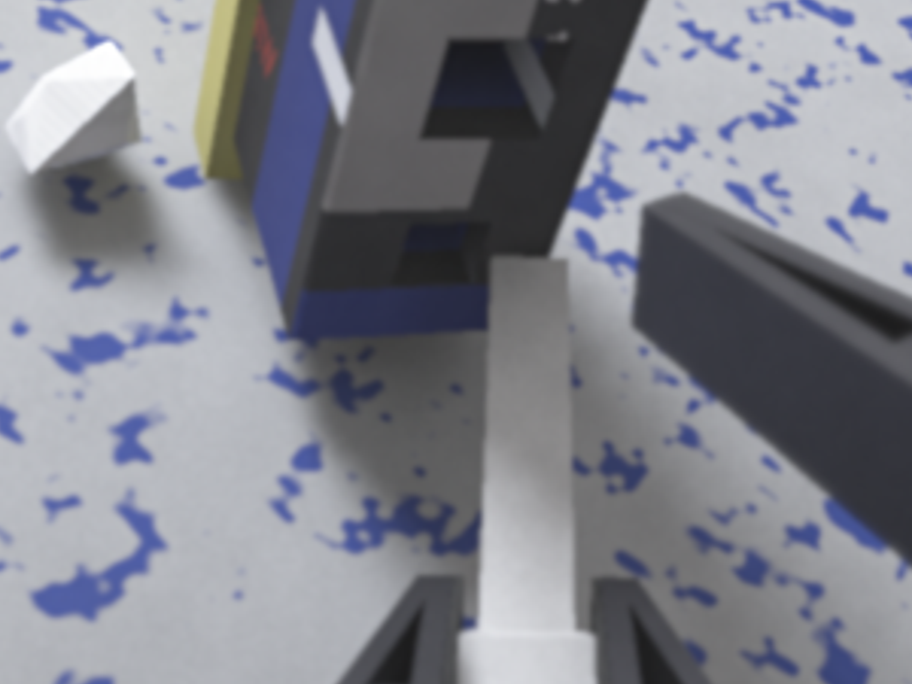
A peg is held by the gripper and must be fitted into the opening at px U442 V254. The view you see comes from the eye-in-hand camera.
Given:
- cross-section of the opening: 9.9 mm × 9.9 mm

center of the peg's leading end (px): (529, 285)
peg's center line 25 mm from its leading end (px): (528, 451)
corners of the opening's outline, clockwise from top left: (410, 224), (493, 222), (472, 282), (391, 286)
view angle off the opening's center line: 50°
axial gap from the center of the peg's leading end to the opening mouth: 1.8 mm
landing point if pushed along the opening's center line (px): (525, 273)
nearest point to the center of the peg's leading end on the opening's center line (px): (446, 266)

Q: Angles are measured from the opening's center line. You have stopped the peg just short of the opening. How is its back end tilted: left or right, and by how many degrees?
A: Left, 16°

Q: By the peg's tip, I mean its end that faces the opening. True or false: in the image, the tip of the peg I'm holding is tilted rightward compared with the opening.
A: True

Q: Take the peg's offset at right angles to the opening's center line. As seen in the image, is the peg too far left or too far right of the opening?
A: Too far right

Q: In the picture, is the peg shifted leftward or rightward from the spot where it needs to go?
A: It's shifted rightward.

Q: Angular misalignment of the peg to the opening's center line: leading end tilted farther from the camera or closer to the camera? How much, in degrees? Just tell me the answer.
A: 9° farther

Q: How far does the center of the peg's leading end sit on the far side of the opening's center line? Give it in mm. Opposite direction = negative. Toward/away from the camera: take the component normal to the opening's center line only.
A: 8.7

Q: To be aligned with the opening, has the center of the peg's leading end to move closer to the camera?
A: yes

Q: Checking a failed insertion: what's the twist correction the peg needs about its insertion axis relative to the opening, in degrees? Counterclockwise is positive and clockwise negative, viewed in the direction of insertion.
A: -15°

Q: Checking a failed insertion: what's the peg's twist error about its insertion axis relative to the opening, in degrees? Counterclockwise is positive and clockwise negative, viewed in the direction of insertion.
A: 15°
